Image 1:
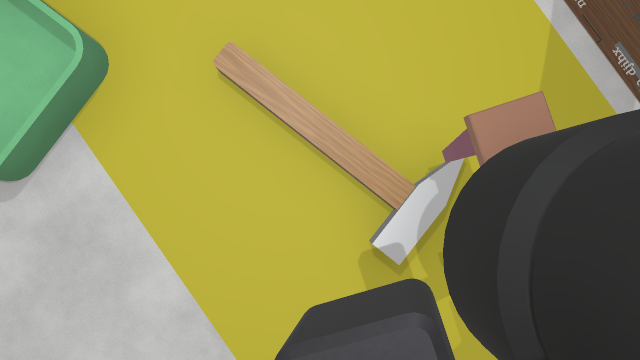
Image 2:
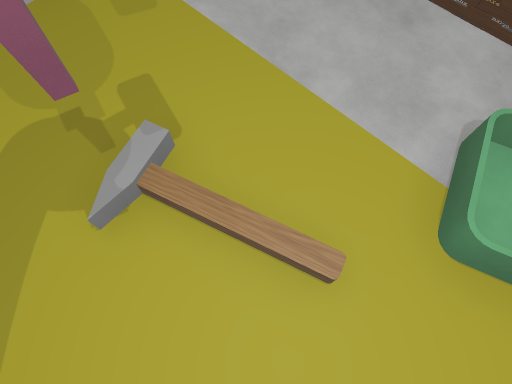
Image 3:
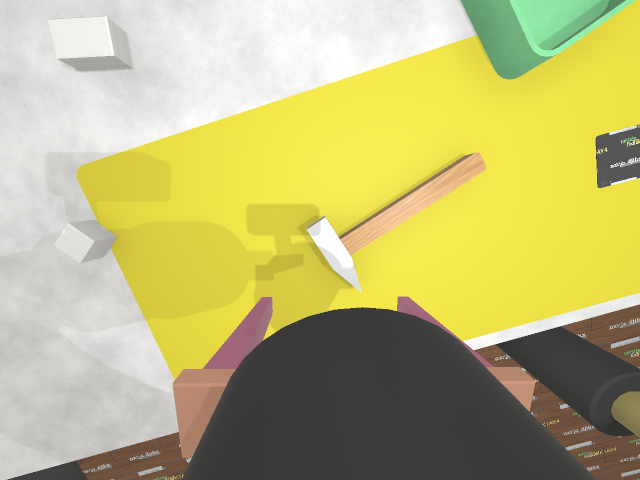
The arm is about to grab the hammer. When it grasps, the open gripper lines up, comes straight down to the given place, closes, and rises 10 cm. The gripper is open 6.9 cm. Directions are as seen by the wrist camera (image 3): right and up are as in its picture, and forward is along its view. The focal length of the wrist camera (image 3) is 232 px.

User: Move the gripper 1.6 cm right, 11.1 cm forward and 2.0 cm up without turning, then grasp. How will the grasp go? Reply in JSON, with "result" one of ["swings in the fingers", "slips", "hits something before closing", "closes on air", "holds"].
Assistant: {"result": "holds"}

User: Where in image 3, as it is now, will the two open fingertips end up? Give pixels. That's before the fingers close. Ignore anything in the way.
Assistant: (310, 255) and (377, 255)
